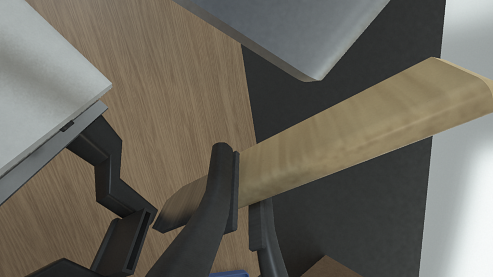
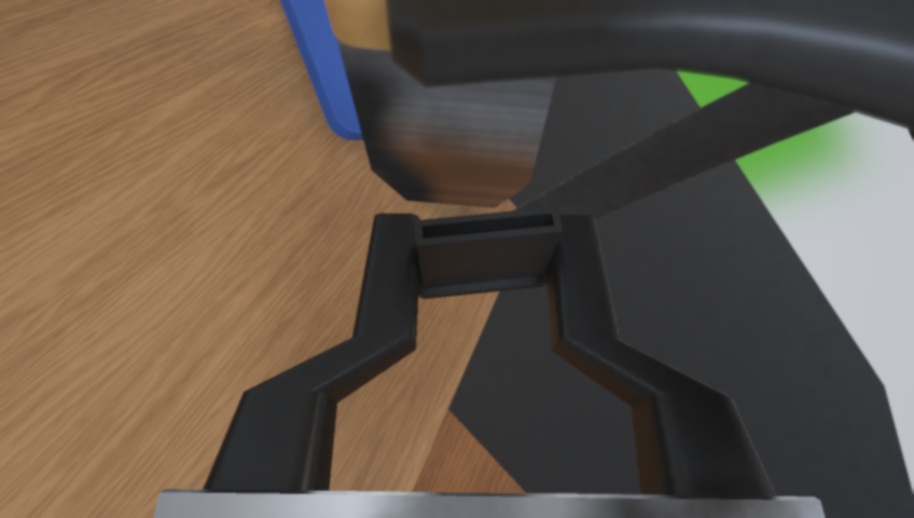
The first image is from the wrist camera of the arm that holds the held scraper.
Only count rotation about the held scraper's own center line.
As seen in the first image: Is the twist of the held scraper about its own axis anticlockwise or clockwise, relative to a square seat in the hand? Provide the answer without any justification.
clockwise
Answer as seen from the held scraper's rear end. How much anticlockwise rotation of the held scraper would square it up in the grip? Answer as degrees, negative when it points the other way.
12
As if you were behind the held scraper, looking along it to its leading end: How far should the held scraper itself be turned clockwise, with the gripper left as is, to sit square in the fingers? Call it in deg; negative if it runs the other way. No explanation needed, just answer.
-12
